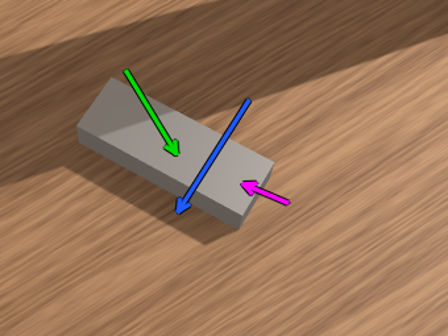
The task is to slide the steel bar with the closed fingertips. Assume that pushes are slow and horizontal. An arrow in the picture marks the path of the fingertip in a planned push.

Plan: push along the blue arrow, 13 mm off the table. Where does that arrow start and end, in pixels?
From (248, 100) to (178, 211)

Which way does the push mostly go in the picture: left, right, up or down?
down

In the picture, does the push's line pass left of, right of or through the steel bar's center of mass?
Right of it

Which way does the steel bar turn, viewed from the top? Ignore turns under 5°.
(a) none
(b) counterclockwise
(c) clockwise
c
